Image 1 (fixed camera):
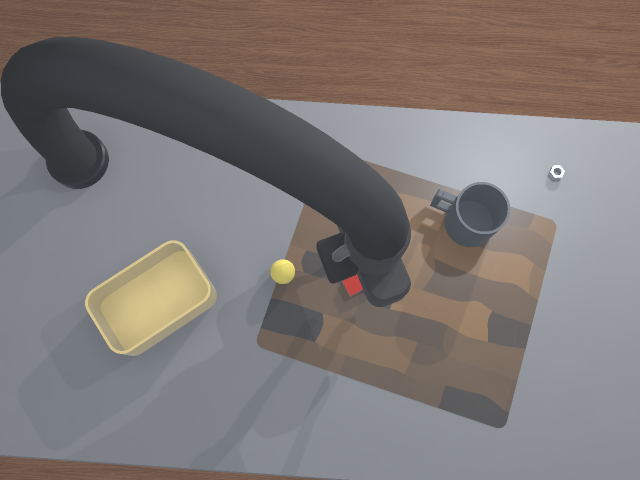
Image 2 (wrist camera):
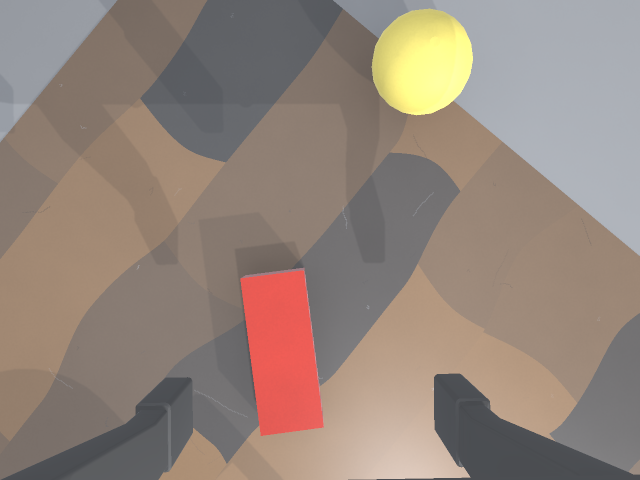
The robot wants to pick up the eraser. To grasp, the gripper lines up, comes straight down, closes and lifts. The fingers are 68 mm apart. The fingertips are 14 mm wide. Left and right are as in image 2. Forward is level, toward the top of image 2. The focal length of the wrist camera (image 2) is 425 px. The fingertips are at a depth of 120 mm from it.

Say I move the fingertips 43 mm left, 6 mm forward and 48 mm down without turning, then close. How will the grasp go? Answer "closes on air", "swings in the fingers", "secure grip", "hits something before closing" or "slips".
hits something before closing
